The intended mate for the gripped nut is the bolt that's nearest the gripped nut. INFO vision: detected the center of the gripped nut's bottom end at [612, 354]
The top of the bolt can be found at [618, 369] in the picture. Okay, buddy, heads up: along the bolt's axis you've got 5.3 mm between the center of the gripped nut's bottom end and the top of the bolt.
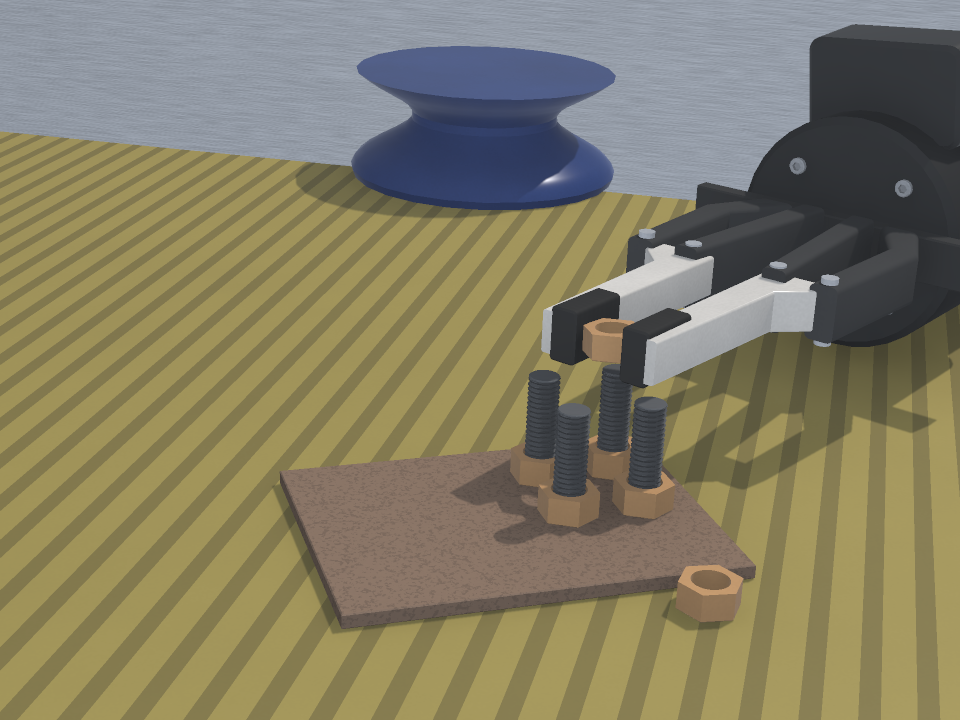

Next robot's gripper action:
Shift the gripped nut 1.7 mm to the right and 3.5 mm further from the camera. Then slide it straight on.
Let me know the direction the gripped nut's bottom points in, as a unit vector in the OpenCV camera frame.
[-0.01, 0.94, 0.35]
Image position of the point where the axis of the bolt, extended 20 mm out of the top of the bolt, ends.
[623, 292]
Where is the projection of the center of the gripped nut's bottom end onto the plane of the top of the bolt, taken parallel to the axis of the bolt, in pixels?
[610, 374]
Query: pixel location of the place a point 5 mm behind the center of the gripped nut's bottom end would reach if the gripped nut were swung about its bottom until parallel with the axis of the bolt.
[613, 334]
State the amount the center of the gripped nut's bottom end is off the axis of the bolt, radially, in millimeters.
3.9 mm
